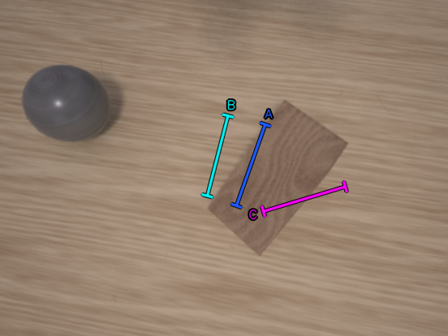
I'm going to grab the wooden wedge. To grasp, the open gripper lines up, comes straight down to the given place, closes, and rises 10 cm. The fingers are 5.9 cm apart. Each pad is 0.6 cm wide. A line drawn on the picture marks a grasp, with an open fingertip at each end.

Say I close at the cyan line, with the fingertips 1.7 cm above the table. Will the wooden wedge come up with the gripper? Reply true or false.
false
